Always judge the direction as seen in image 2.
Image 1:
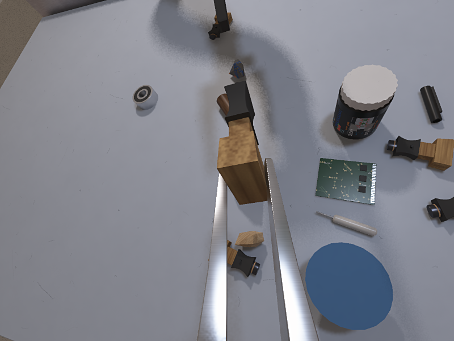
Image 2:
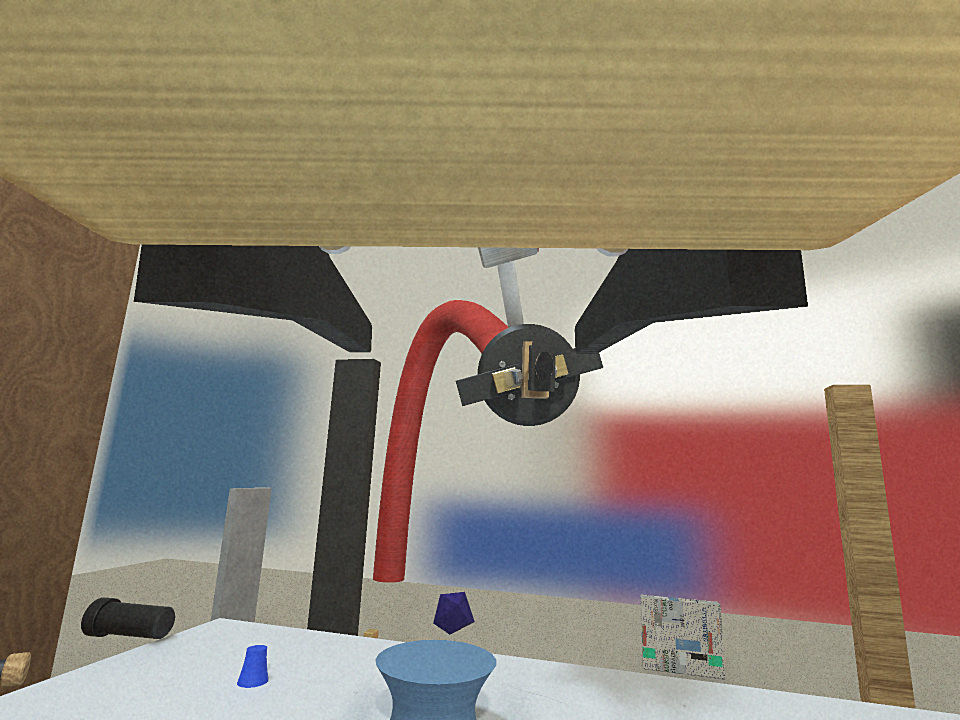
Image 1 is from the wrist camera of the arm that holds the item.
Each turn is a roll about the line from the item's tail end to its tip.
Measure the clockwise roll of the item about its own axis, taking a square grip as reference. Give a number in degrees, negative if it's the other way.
17

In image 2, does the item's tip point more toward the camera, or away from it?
toward
